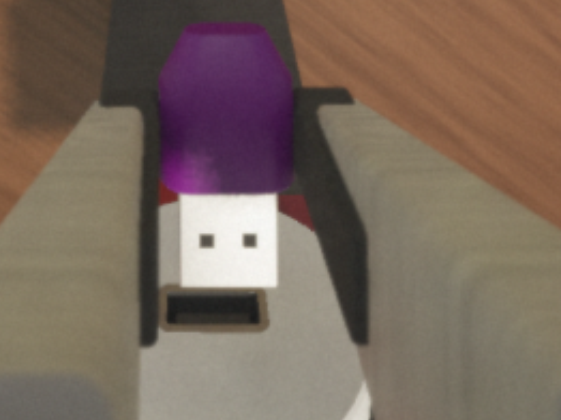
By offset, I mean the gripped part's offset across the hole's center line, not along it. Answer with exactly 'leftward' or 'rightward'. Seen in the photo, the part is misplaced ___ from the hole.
rightward

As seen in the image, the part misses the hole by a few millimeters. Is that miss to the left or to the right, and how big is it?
To the right, 1.9 mm

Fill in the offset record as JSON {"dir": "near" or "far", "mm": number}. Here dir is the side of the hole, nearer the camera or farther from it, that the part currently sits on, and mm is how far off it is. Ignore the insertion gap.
{"dir": "near", "mm": 4.1}

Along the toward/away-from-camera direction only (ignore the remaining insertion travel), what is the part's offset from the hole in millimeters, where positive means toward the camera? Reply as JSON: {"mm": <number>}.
{"mm": 4.1}

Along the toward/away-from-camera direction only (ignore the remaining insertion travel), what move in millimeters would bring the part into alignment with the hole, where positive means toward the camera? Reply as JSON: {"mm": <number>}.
{"mm": -4.1}

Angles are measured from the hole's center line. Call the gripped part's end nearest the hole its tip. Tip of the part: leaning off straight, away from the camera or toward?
Toward
